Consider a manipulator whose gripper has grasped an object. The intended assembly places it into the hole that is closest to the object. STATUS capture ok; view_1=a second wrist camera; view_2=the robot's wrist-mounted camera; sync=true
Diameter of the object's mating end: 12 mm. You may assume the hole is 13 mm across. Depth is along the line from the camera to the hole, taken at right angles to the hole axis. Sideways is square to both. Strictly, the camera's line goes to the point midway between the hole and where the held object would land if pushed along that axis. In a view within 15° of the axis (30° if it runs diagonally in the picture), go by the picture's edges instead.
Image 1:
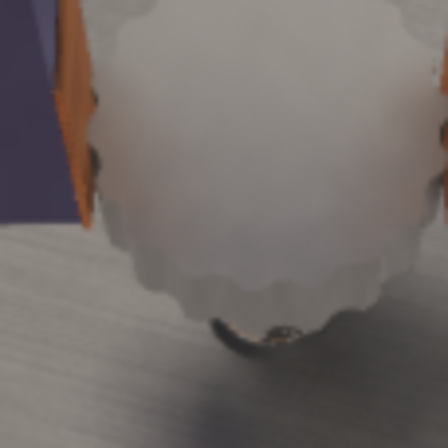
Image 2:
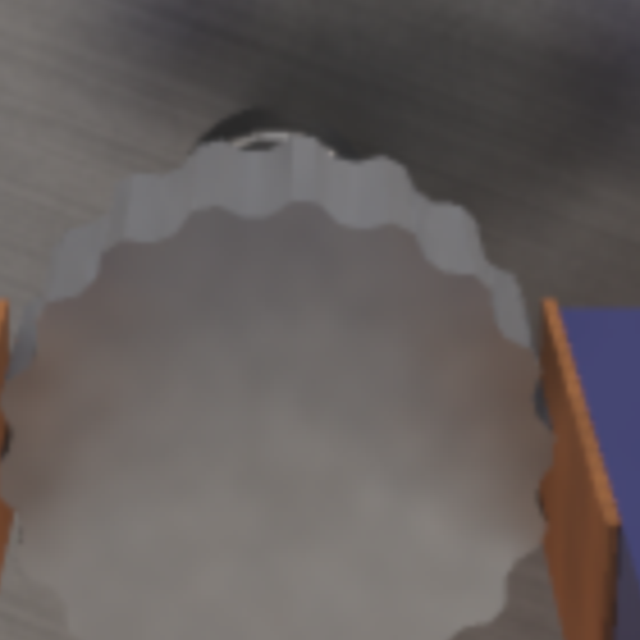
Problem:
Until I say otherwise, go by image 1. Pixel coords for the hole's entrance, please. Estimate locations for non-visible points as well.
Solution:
(271, 296)
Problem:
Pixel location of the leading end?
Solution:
(270, 287)
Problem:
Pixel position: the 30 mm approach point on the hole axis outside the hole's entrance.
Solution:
(219, 171)
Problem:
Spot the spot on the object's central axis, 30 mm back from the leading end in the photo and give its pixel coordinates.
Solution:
(269, 157)
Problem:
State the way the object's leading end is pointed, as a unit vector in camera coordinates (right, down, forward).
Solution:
[-0.04, 0.44, 0.90]
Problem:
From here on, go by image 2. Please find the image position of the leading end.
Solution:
(274, 212)
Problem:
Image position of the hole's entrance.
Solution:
(275, 198)
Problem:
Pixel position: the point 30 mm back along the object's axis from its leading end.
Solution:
(274, 405)
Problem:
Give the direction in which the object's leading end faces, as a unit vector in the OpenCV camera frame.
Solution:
[0.01, -0.31, 0.95]
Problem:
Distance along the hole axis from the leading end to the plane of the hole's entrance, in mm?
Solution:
2.5 mm
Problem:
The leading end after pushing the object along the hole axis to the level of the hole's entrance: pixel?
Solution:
(280, 199)
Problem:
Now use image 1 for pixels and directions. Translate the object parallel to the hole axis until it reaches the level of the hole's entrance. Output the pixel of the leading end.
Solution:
(274, 296)
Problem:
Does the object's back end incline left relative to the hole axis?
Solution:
No
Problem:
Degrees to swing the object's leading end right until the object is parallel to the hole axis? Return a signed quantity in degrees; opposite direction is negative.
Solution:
+7.5
